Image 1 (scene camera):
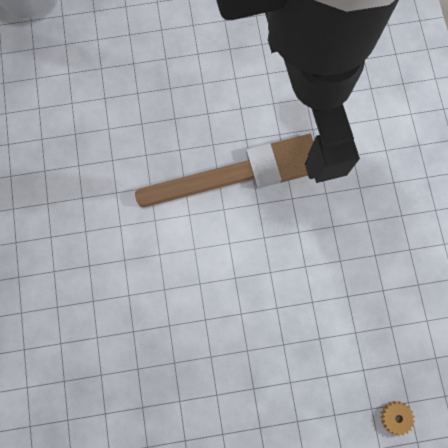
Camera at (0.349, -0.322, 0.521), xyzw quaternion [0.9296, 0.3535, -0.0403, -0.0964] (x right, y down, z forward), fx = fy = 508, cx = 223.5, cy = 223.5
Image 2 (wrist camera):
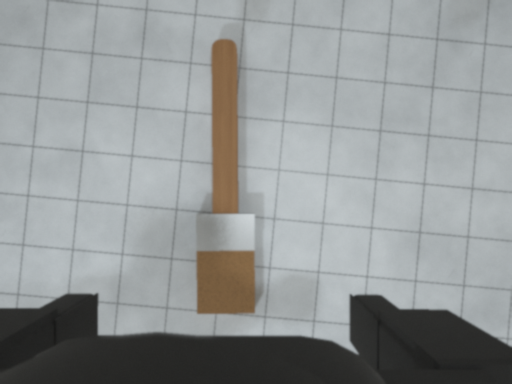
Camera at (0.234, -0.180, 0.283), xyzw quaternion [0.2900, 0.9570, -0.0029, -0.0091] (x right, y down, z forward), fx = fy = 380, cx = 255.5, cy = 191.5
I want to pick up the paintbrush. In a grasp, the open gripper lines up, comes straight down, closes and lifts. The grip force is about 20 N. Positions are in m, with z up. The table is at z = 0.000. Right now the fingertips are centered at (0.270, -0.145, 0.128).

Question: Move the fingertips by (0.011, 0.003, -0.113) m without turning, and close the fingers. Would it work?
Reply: No.
